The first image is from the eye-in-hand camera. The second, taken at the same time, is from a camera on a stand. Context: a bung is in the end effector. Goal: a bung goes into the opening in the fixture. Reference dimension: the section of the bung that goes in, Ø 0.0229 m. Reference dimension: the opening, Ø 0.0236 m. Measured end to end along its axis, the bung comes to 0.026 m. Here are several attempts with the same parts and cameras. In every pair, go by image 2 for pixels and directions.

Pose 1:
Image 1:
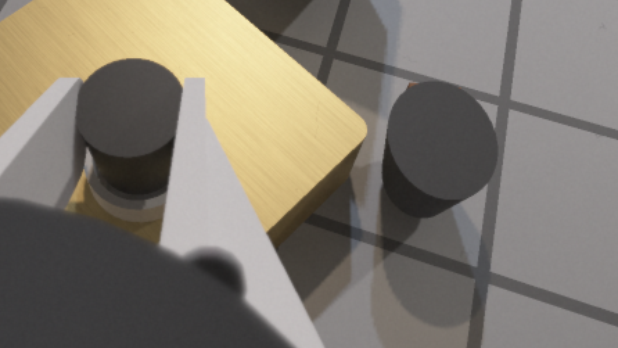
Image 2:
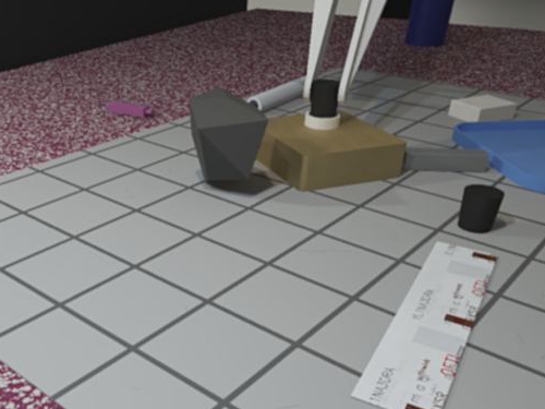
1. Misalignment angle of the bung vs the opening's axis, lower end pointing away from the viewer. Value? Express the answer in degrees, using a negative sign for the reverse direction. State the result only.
0
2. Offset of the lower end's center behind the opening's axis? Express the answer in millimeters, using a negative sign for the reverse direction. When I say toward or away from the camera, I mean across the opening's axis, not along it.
0.0
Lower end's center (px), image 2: [322, 114]
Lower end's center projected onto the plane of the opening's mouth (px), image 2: [322, 114]

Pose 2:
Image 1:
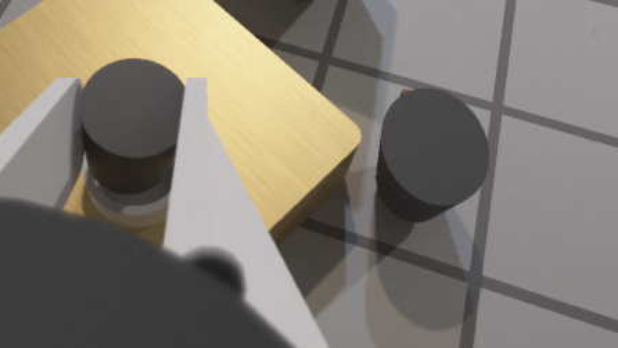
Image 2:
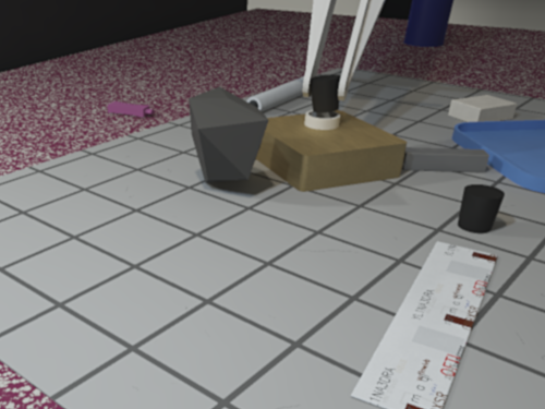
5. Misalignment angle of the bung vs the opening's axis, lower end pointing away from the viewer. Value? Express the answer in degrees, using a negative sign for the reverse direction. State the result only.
-1
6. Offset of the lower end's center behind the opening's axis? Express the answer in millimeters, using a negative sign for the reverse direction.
-0.2
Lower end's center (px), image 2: [325, 109]
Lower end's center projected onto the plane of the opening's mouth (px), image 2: [325, 114]

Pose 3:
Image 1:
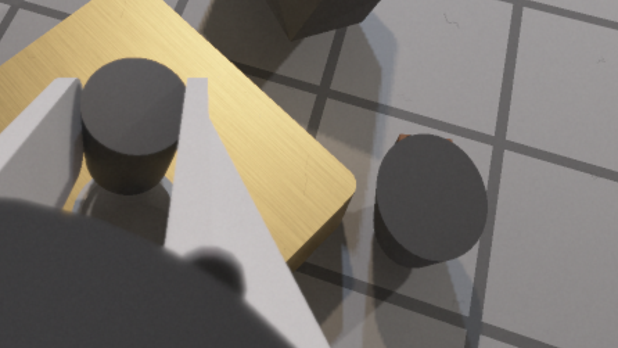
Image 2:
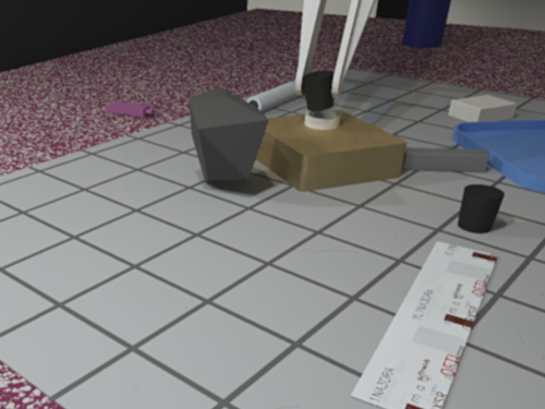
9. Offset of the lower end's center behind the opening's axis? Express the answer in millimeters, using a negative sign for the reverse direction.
-12.4
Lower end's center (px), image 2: [320, 107]
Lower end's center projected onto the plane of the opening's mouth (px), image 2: [319, 118]

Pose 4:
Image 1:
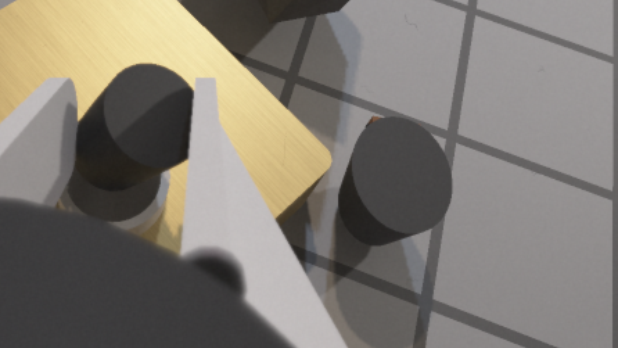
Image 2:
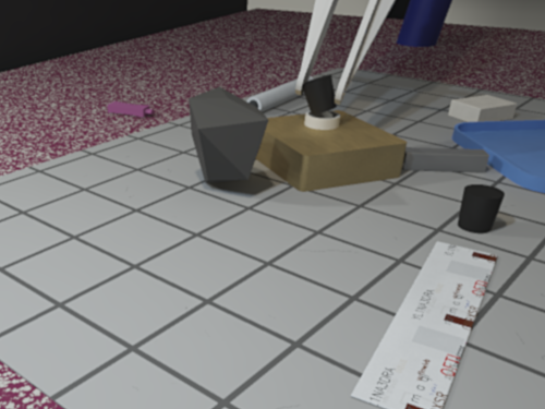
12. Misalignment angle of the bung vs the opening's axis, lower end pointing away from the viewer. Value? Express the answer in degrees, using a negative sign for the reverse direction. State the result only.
-8
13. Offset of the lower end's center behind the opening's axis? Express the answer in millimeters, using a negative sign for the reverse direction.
-5.0
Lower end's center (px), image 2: [323, 110]
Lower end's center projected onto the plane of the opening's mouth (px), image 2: [323, 116]

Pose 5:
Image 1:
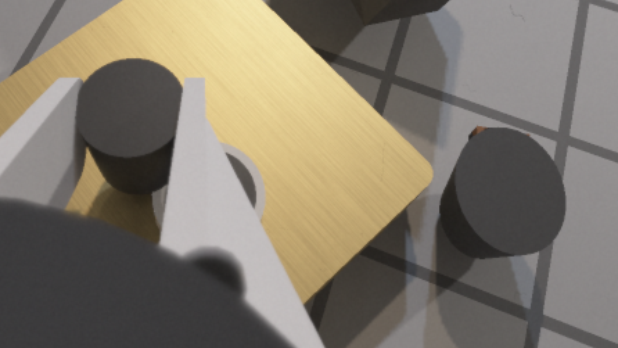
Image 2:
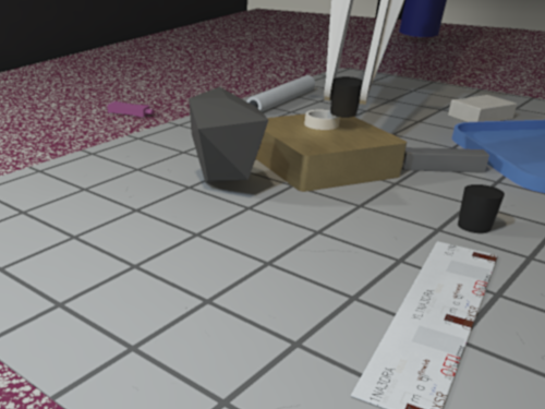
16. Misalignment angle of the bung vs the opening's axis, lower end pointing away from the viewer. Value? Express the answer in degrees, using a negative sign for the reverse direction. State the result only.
5
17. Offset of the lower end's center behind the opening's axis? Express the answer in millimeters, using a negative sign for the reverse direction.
-10.3
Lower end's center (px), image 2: [343, 113]
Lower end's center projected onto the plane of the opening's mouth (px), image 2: [342, 119]

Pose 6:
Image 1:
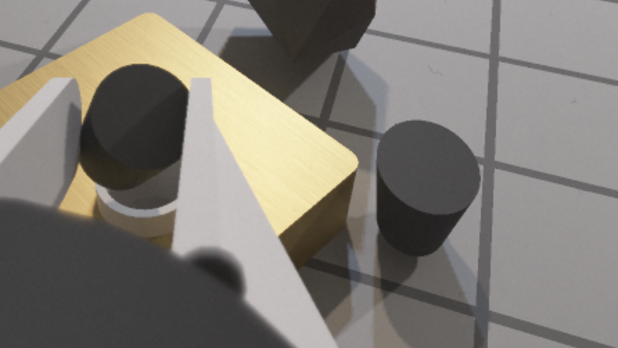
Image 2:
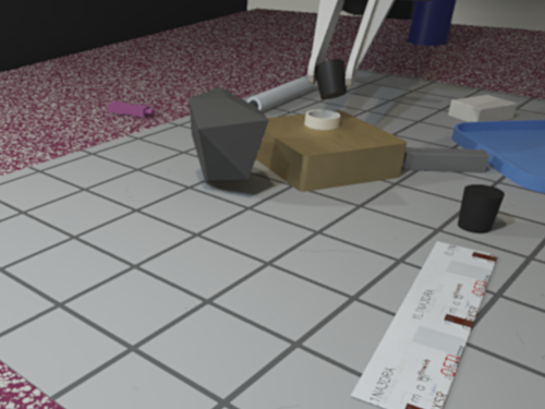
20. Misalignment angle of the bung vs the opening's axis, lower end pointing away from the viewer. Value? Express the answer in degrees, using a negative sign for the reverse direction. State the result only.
-27
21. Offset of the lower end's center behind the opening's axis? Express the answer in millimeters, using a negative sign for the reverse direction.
3.4
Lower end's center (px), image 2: [333, 95]
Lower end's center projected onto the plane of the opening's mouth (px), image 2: [331, 113]
